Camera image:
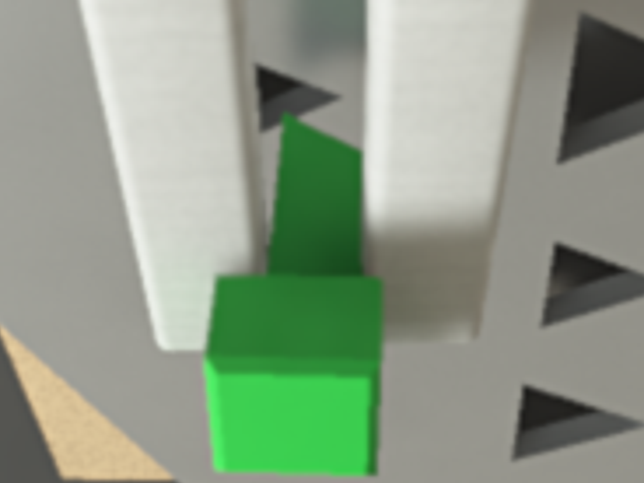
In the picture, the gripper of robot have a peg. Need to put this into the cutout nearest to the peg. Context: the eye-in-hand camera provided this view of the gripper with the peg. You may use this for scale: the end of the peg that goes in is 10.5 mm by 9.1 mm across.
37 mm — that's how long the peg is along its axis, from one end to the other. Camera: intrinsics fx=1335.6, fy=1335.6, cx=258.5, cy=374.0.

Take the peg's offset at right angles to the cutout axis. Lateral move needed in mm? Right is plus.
-4.6 mm
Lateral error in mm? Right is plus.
4.6 mm
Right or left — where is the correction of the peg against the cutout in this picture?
Left
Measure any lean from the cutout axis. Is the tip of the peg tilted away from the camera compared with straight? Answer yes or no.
yes
